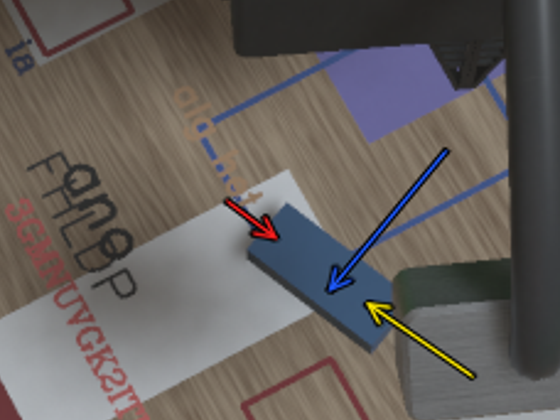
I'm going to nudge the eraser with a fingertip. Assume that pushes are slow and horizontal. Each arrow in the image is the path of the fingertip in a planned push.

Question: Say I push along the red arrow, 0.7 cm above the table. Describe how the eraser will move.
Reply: It slides along with almost no turn.
